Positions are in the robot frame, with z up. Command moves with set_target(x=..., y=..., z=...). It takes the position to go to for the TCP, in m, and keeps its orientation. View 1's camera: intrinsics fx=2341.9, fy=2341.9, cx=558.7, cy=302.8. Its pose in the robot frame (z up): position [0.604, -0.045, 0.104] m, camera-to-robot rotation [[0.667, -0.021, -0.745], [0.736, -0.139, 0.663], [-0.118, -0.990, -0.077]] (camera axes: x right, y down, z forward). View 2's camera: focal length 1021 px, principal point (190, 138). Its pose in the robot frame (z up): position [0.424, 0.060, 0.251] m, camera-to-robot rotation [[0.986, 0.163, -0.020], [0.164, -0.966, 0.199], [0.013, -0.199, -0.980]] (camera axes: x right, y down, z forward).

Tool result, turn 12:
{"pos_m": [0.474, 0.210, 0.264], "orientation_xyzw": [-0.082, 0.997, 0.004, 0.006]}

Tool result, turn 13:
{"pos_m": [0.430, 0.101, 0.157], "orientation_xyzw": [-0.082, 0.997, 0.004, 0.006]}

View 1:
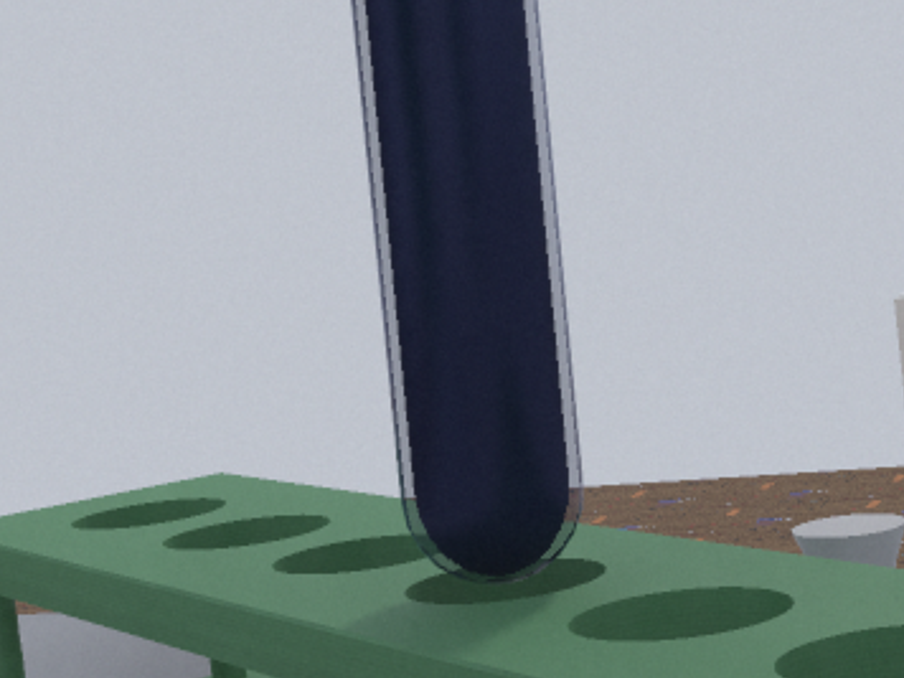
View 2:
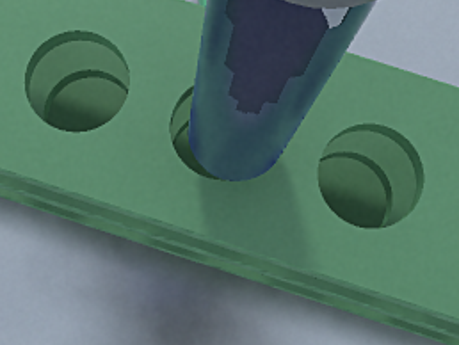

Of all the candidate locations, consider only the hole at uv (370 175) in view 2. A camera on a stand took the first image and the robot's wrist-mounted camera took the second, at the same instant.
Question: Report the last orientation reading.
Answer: [-0.082, 0.997, 0.004, 0.006]
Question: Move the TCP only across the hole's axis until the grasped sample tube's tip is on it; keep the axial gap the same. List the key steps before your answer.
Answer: Now at [0.430, 0.101, 0.157]
Move by [0.027, -0.002, 0.000]
x: 0.430 + 0.027 = 0.457
y: 0.101 - 0.002 = 0.099
z: 0.157 + 0.000 = 0.157
=> set_target(x=0.457, y=0.099, z=0.157)
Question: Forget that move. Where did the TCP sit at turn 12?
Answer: [0.474, 0.210, 0.264]
